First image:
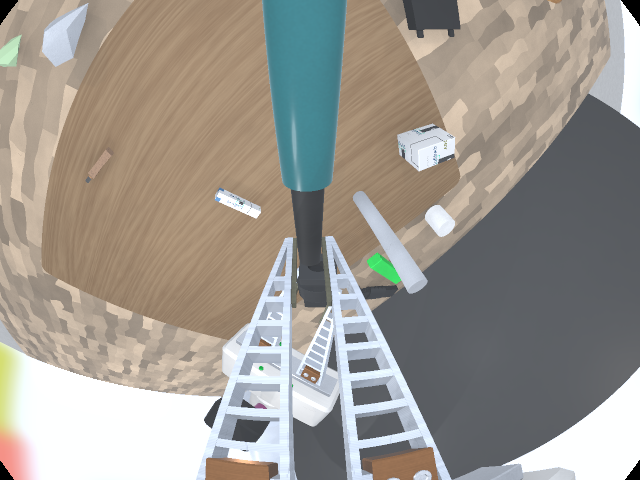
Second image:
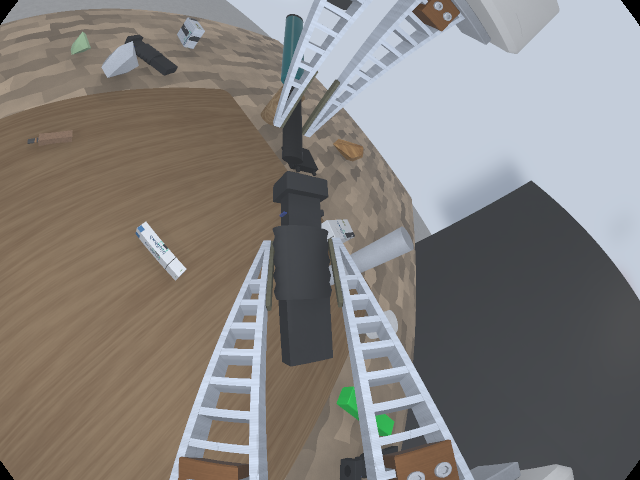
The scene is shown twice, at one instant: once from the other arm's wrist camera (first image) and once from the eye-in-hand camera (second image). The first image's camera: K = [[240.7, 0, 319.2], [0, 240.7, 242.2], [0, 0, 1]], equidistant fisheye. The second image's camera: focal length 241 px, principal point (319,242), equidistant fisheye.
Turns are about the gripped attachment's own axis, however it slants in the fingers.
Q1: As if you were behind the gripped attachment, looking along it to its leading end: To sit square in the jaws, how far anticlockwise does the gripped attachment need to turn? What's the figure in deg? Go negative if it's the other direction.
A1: 29
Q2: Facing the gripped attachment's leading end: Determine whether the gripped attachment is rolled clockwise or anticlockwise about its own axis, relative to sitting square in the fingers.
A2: anticlockwise
